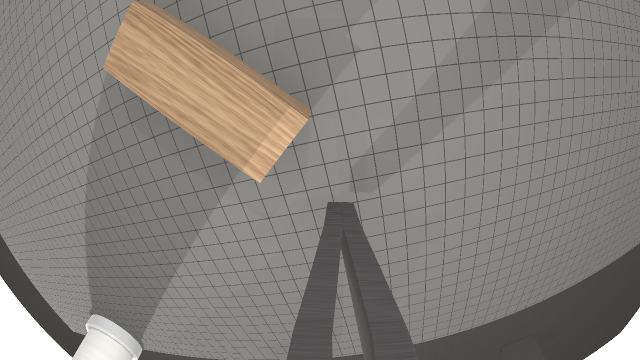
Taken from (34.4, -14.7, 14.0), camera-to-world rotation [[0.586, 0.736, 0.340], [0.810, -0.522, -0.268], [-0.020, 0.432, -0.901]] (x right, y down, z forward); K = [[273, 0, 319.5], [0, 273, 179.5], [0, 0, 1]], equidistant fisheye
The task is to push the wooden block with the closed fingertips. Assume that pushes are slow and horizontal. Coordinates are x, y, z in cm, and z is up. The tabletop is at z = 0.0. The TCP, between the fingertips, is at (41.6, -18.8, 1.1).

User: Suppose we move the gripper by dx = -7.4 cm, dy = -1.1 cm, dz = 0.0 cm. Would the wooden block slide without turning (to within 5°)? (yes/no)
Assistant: yes

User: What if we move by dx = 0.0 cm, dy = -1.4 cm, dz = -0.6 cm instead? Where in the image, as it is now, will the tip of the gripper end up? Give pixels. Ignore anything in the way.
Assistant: (320, 218)
